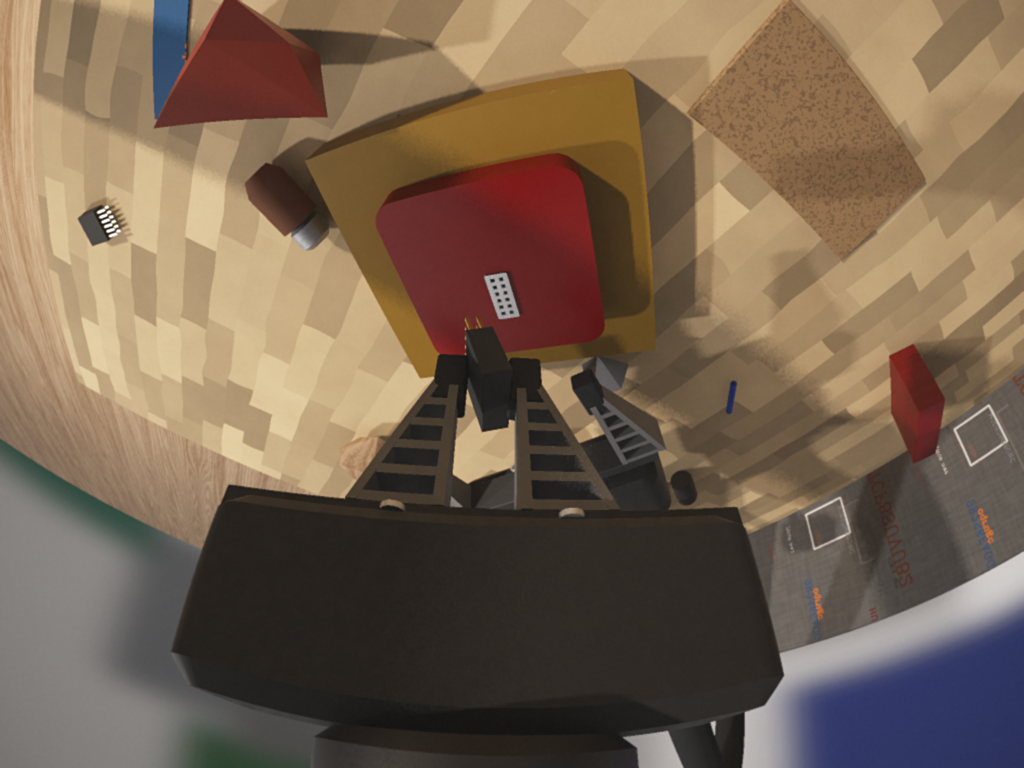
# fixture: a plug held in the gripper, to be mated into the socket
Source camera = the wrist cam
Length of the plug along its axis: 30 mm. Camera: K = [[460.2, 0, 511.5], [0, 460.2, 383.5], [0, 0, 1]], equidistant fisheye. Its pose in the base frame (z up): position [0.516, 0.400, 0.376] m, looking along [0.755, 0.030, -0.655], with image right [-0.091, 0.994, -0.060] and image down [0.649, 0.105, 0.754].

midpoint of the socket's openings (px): (502, 296)
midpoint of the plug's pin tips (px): (472, 340)
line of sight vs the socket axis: 38°
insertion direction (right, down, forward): [0.06, -0.75, 0.65]
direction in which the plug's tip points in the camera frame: [-0.29, -0.64, 0.71]
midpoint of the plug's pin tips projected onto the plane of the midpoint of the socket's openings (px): (485, 263)
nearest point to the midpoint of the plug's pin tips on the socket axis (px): (493, 375)

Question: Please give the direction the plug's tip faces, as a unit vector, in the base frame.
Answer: [0.15, -0.33, -0.93]

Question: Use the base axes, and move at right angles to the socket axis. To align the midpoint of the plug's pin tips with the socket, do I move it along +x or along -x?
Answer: +x

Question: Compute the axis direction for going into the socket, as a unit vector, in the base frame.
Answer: [0.00, 0.00, -1.00]

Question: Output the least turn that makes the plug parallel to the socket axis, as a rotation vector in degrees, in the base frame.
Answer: [19, 9, 0]

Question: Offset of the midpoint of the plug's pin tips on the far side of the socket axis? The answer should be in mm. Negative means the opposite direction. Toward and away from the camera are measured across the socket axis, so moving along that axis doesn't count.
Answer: -15.3

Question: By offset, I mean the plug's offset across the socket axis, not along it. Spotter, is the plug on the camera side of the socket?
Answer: Yes

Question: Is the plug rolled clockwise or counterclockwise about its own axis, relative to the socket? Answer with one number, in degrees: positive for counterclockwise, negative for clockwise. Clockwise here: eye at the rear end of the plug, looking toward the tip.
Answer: -18

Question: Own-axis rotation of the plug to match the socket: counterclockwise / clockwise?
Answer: counterclockwise

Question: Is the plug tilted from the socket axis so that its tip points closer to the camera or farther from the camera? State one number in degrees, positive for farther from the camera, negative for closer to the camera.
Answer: 10

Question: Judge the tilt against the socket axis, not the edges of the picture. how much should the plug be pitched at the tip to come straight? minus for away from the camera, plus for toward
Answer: +10°

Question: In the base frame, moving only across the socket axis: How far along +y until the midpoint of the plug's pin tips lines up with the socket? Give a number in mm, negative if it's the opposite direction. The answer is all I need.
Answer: 7.7

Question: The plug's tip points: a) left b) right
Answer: a
